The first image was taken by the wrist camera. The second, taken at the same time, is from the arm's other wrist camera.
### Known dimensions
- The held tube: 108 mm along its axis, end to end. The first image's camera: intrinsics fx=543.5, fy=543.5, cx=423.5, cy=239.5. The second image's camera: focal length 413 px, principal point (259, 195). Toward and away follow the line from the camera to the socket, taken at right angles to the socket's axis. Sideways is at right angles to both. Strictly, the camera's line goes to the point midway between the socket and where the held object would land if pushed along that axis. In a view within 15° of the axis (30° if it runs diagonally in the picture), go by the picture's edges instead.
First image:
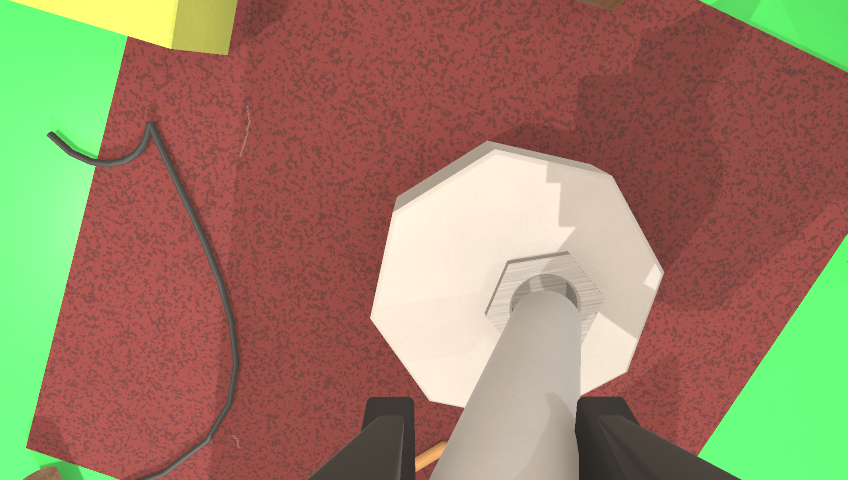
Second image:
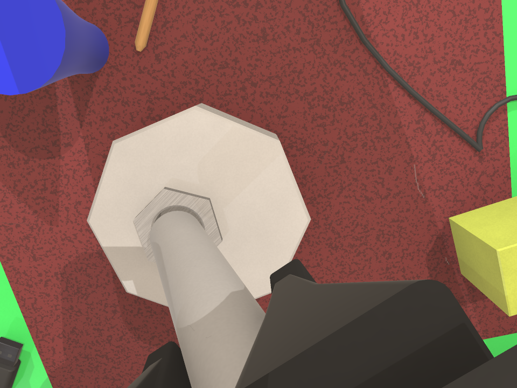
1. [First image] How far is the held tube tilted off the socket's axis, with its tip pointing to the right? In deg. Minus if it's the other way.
10
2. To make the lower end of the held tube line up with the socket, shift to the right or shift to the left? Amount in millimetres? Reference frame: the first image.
Right, 2.1 mm
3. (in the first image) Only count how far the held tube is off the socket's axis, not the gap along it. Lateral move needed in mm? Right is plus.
2.1 mm
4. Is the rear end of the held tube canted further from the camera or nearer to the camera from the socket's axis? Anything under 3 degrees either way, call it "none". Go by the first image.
Nearer
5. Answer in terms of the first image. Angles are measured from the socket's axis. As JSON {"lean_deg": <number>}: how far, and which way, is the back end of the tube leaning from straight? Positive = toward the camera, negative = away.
{"lean_deg": 15}
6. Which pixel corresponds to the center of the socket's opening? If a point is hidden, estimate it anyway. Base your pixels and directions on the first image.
(545, 307)
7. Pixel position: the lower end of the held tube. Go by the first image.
(545, 324)
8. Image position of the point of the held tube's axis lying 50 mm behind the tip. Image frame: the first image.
(530, 386)
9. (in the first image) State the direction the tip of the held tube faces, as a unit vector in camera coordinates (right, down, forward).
[0.28, -0.13, 0.95]
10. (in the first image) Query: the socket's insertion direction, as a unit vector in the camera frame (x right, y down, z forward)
[0.01, -0.29, 0.96]
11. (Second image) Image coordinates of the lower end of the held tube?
(176, 236)
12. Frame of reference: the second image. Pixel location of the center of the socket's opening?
(178, 231)
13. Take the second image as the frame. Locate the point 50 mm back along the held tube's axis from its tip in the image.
(202, 288)
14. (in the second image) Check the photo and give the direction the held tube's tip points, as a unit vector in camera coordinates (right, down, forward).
[-0.33, -0.22, 0.92]
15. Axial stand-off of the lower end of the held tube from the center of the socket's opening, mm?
10.8 mm
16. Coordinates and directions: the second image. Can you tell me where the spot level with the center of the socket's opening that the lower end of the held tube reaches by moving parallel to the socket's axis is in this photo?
(180, 227)
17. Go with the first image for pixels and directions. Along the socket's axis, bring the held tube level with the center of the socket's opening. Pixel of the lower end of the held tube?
(538, 309)
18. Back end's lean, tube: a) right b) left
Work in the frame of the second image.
a
